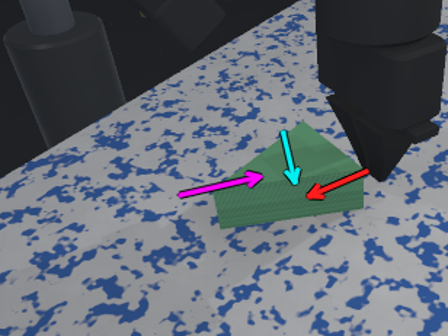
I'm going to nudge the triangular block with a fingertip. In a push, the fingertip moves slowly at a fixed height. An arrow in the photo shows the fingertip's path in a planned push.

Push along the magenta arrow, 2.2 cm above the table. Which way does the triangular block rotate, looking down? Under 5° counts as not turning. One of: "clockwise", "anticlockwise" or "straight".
anticlockwise
